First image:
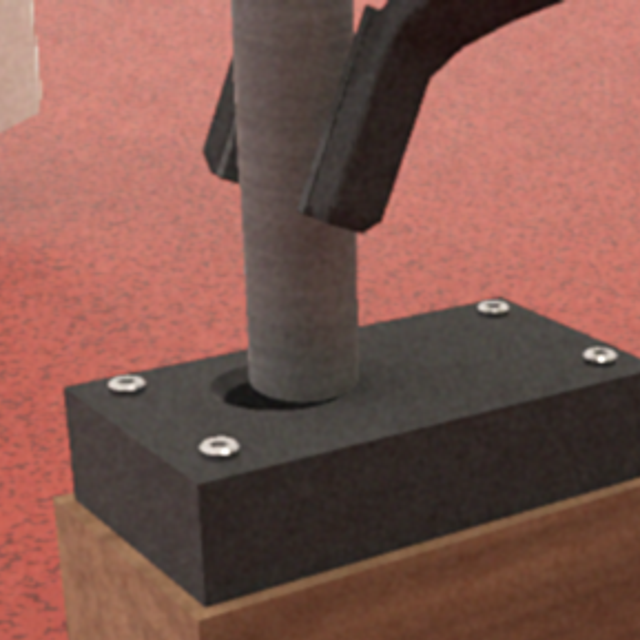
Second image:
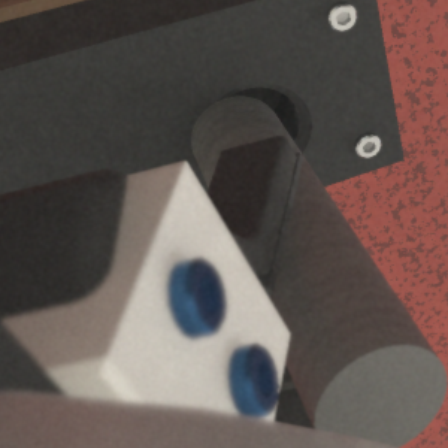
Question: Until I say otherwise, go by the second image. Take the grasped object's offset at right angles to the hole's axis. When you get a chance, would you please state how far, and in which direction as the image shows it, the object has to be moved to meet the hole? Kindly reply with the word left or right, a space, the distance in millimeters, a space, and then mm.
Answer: right 2.9 mm
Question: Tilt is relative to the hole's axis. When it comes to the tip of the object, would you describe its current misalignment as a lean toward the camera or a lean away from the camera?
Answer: Away
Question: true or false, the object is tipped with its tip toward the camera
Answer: false
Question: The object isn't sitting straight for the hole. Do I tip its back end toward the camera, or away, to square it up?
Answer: Away
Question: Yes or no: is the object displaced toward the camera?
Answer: Yes
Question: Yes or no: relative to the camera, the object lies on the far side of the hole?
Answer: No
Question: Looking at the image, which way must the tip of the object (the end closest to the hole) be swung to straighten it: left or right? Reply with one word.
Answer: right
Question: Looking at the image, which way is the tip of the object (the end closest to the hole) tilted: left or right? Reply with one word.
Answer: left
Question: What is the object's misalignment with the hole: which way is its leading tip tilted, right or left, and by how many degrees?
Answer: Left, 3 degrees
